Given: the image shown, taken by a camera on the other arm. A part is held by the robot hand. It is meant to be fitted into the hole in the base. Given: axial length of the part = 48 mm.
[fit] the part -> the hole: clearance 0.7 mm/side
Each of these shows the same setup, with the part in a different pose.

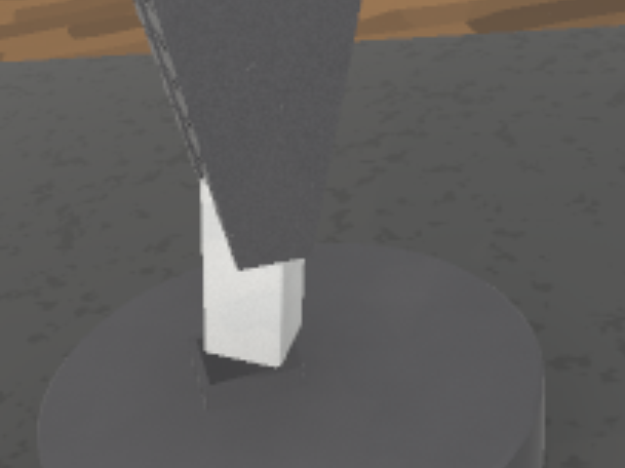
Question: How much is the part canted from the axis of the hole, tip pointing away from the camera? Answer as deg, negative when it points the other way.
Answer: 4.4
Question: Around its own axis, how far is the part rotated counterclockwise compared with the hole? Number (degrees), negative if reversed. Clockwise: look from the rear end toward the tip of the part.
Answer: -31.0
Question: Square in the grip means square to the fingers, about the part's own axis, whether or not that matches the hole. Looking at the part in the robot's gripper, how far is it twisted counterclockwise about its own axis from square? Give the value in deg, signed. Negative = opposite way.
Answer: -29.6

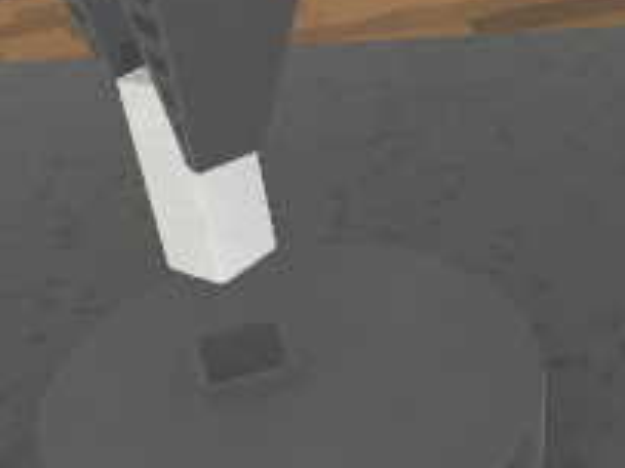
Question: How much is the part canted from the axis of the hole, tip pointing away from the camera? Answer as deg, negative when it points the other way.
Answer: -2.6
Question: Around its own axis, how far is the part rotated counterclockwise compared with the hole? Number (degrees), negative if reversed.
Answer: 35.0
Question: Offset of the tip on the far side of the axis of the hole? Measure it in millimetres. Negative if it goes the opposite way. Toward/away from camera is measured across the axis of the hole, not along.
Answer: 5
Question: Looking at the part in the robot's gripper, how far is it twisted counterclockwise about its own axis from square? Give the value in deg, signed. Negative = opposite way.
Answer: 18.0

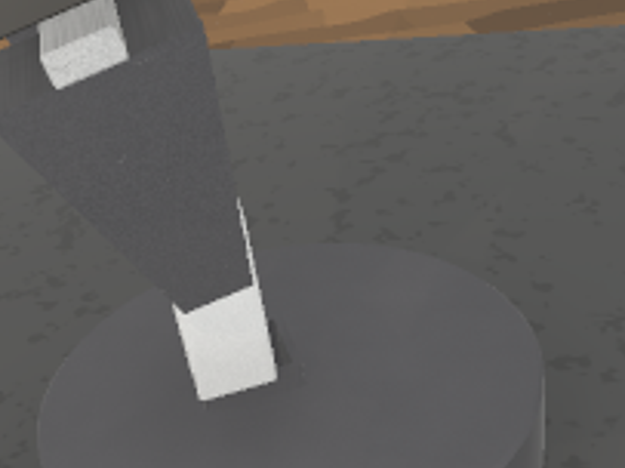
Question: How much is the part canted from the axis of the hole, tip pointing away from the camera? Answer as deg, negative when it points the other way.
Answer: 2.0
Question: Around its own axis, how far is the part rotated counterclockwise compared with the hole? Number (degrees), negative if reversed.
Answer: 0.4
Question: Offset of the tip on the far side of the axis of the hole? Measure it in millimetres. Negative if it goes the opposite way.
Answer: -7
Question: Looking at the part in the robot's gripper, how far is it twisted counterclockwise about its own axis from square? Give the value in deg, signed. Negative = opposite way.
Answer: 2.1

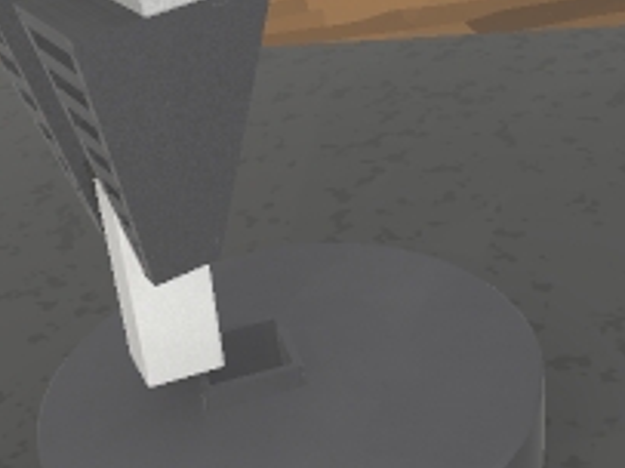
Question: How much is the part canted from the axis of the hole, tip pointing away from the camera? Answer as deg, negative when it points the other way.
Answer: -4.8
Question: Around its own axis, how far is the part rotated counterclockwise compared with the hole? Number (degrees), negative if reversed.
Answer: 8.4
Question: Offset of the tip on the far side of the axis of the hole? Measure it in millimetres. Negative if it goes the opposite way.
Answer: 0
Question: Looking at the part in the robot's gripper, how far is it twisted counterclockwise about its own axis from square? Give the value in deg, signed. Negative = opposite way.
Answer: -8.4

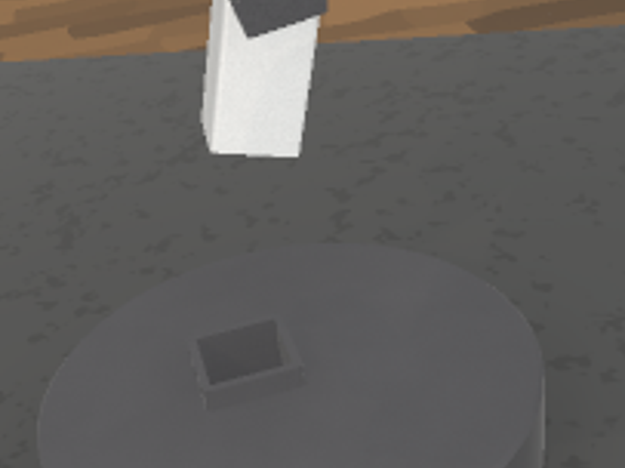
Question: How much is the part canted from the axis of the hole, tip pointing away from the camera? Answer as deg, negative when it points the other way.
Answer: -0.6
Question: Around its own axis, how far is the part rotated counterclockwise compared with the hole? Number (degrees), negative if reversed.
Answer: -3.9
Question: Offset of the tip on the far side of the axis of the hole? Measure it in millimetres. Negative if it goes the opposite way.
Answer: 1

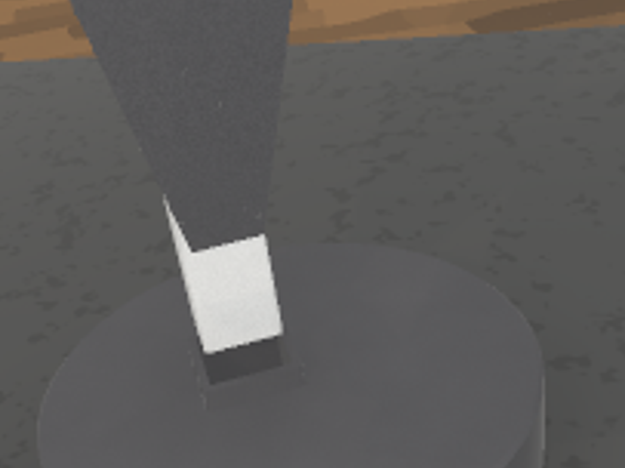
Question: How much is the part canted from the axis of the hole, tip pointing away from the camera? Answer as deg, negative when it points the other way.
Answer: 0.0
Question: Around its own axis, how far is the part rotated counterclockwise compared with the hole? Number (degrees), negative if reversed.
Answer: 0.0
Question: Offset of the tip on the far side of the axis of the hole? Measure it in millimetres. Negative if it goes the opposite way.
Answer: 0
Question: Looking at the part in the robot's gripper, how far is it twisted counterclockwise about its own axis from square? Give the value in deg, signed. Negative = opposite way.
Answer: 0.0

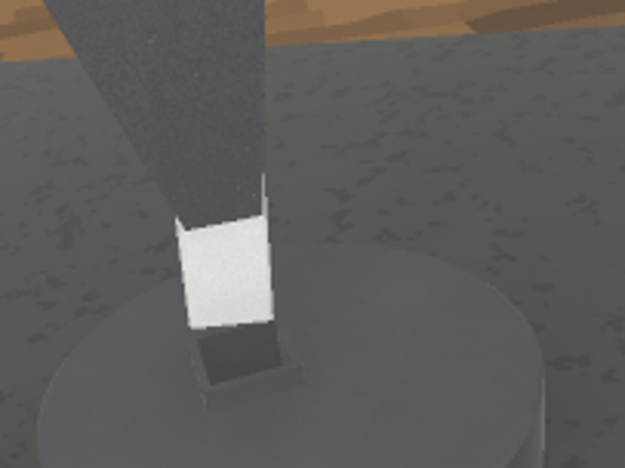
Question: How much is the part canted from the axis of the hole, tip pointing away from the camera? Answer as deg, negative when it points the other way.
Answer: 4.6
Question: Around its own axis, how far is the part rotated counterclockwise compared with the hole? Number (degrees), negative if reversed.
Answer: -8.2
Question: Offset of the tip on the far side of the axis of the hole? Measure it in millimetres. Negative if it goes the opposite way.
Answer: -4
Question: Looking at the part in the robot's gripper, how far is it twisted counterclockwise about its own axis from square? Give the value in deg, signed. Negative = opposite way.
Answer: 0.2

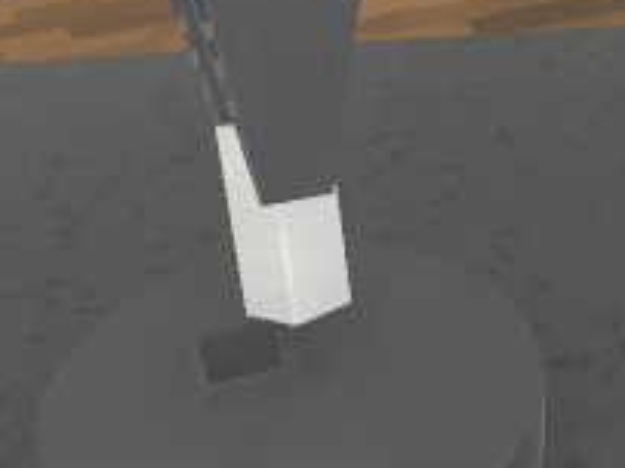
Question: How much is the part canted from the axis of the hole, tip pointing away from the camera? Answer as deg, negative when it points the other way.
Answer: -15.7
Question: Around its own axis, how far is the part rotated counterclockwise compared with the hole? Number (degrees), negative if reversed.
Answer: 31.1
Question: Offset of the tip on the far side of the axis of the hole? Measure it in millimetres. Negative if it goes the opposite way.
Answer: 3
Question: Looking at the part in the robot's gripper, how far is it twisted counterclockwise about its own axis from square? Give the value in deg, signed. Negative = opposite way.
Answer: 31.1
